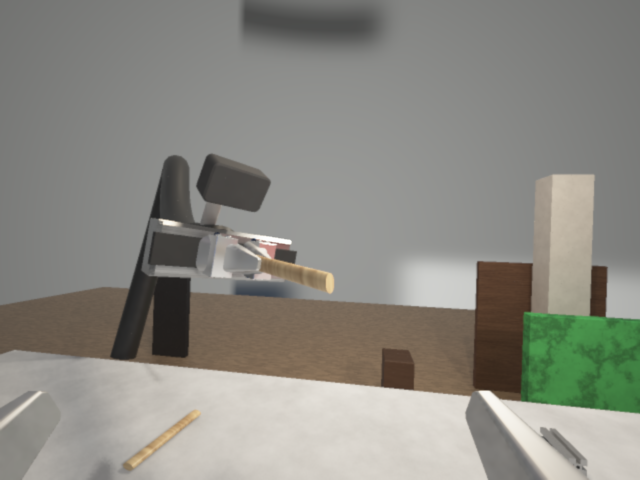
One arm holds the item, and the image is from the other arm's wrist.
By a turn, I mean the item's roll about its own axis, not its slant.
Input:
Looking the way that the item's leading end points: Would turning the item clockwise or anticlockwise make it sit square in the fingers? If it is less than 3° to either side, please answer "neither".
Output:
Anticlockwise
